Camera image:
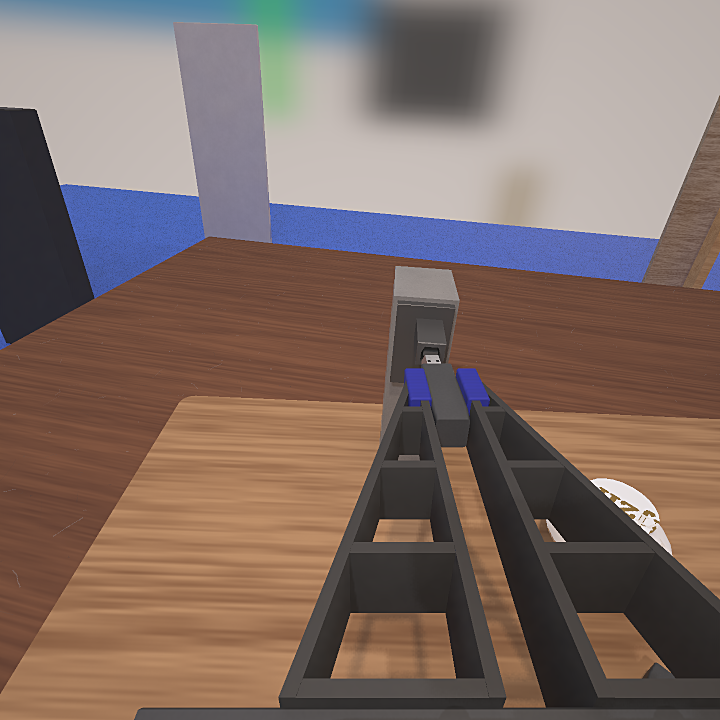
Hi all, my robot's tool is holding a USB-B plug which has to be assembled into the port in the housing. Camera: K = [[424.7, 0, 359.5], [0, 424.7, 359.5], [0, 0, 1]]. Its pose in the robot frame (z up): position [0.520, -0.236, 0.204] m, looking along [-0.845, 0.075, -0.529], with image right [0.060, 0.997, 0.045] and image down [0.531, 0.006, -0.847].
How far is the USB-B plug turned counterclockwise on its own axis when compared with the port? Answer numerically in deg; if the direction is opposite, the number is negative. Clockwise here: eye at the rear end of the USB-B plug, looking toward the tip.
+2.7
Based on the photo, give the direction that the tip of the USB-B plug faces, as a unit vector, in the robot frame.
[-1.00, 0.06, -0.04]
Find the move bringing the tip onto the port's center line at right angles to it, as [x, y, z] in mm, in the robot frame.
[0.0, 0.0, 1.0]
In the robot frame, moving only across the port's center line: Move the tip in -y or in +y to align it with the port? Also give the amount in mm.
0.0 mm
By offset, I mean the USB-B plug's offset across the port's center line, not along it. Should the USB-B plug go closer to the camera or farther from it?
Closer
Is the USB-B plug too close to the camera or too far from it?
Too far
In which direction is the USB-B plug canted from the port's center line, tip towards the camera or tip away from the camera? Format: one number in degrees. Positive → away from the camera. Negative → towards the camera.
+1.4
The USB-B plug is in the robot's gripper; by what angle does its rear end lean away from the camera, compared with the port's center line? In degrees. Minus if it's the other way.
-1.4
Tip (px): [430, 361]
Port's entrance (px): [430, 354]
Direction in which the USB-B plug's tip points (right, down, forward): [0.00, -0.49, 0.87]
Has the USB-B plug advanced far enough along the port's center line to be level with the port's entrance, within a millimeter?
No
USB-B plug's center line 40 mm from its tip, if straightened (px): [436, 421]
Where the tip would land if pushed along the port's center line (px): [430, 356]
